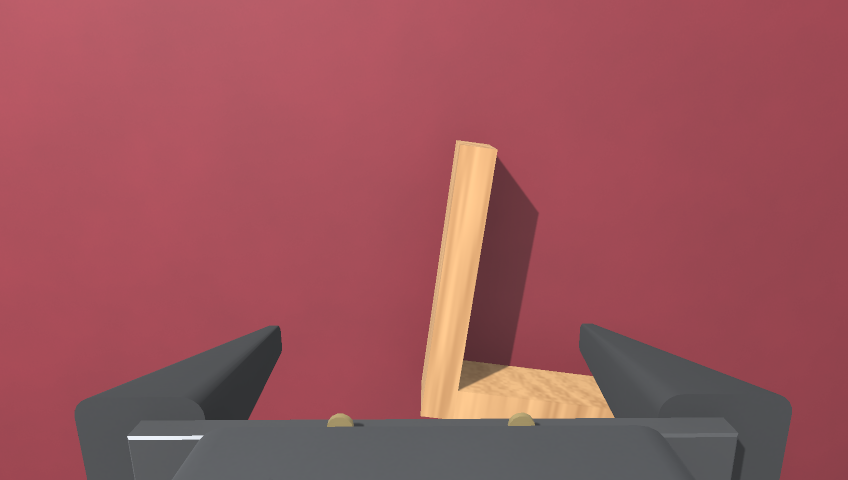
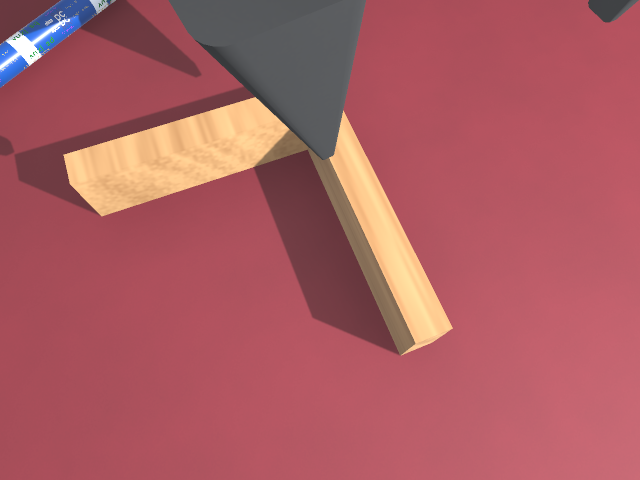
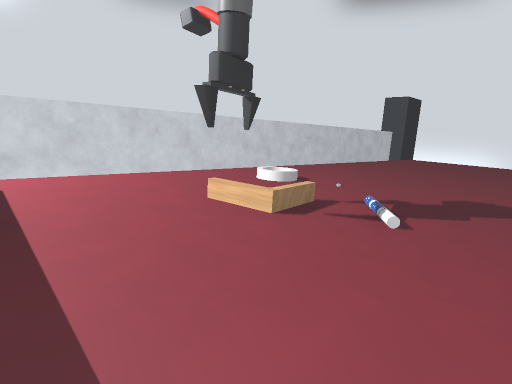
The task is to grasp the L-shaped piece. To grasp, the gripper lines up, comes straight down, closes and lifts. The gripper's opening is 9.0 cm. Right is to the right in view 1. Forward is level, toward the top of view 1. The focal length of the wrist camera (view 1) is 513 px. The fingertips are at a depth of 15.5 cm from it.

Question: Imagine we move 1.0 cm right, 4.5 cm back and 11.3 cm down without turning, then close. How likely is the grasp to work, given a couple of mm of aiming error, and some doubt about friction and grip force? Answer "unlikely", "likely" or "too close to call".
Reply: likely

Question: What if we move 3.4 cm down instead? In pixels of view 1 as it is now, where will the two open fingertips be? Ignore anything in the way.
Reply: (307, 297) and (552, 296)

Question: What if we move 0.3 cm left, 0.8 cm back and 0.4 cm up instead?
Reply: (267, 369) and (569, 367)

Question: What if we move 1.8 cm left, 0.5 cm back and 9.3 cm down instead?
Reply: (297, 264) and (484, 262)

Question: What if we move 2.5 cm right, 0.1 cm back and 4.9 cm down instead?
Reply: (379, 288) and (607, 286)
